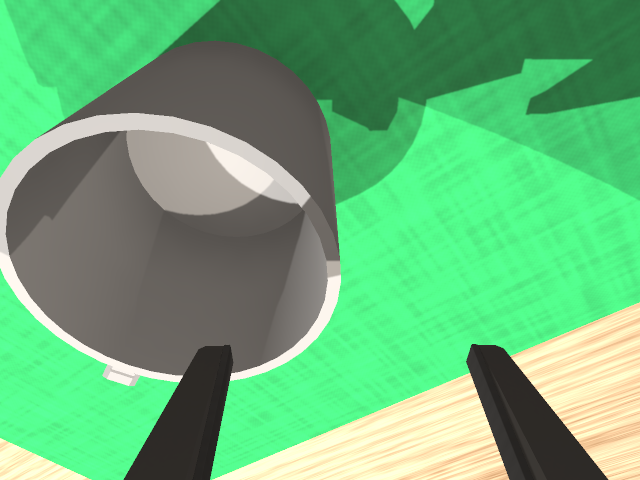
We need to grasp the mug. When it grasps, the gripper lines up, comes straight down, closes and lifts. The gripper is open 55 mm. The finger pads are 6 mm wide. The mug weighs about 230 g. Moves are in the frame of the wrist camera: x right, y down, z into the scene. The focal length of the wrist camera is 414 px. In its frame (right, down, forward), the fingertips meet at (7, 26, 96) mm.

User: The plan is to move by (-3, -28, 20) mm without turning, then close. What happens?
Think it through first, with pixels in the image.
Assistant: Open fingertips: (236, 233) and (431, 233)
Their height above the table: 69 mm
Way in: clear.
The fingers overlap it by 13 mm from their tips.
Width at the pads: 3 mm
Once gripped, the pads press on it head-on.
Weight: about 230 g
Center of mass: (205, 203), 45 mm horizontally from the middle of where it's gripped
The pads can hold that.
Answer: It's held firmly, and lifts cleanly.

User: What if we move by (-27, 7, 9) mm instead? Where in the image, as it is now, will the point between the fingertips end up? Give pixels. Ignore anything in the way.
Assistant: (240, 370)

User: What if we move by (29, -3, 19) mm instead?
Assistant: (448, 323)

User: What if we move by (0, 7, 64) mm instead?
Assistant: (338, 325)

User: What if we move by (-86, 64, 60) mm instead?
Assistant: (112, 478)

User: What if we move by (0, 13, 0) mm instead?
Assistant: (350, 407)

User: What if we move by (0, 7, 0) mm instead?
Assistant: (350, 384)

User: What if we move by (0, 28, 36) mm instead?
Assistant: (343, 407)

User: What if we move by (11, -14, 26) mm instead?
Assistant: (382, 282)
